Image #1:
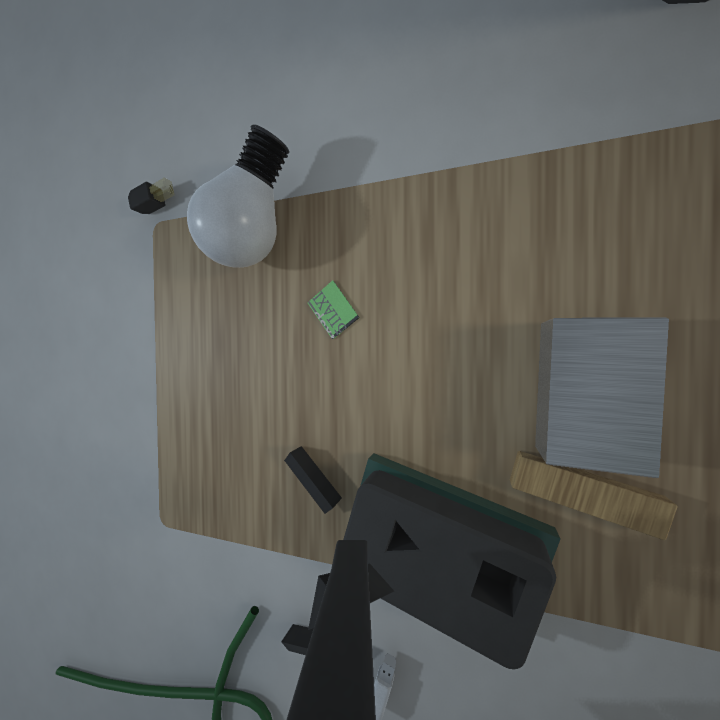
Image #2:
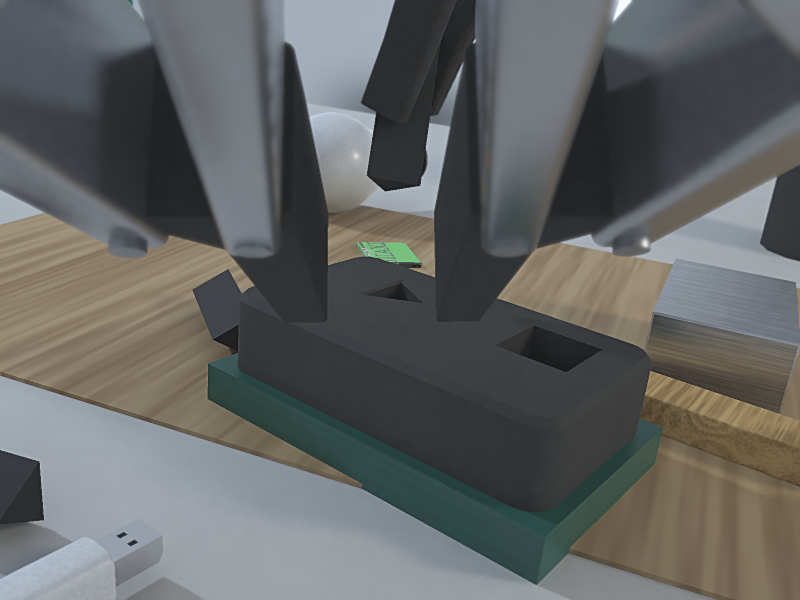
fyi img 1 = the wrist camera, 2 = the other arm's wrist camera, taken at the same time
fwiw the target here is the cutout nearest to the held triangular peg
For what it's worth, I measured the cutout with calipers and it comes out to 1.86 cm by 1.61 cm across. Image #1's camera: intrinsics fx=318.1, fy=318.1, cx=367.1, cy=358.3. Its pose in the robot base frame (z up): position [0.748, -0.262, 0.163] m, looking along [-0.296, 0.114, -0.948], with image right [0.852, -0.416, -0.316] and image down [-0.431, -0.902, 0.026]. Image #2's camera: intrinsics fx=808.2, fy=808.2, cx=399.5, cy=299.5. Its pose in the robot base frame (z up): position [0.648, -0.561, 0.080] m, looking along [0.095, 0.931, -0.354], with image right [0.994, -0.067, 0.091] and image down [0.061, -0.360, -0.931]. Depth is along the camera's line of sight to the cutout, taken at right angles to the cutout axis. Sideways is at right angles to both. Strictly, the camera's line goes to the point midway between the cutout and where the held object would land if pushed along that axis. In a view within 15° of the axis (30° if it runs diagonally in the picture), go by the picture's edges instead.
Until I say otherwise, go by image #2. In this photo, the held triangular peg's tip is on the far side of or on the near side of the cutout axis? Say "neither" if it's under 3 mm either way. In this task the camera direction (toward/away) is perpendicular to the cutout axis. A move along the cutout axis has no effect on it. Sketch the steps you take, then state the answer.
Image #2: leading end at (390, 184), cutout at (396, 292)
Image #1: leading end at (376, 585), cutout at (400, 541)
Let g be the gap along the axis, d the offset away from image #2's camera, and s the offset to the right in image #2
s ≈ -4.5 mm
In image #2 it looks 29.8 mm out along the axis: 0.94 g + 0.34 d = 29.8
In image #1 it looks 20.7 mm out along the axis: 0.55 g - 0.63 d - 0.54 s = 20.7
Solving: g = 32.1 mm, d = -1.0 mm
Answer: neither
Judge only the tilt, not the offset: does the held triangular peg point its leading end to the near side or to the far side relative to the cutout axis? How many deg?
28 deg to the near side
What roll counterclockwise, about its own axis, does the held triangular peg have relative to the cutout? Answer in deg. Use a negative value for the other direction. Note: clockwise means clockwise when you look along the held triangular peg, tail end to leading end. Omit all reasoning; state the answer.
17
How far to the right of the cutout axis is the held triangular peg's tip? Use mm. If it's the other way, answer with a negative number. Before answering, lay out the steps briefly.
Leading end at (390, 184), cutout at (396, 292)
Gap along the axis ≈ 32.1 mm
Pushed straight in, it lands at (381, 291)
Its miss has a component of 15.2 px left
Scale that way ≈ 3.39 px/mm
Offset = 15.2 / 3.39 = 4.5 mm
Answer: -4.5
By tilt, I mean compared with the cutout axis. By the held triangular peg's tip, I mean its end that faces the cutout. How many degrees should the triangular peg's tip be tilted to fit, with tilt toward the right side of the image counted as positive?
3°
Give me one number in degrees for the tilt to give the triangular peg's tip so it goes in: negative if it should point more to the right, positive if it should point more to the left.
-3°
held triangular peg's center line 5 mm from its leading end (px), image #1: (371, 587)
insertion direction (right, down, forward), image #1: [0.32, -0.03, 0.95]
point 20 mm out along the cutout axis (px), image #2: (402, 226)
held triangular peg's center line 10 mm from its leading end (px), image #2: (395, 150)
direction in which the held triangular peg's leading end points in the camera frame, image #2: [-0.14, 0.98, -0.12]
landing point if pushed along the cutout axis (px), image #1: (393, 544)
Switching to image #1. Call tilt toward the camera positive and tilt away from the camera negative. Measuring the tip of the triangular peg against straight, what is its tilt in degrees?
-23°
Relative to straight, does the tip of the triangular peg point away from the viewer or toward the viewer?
away
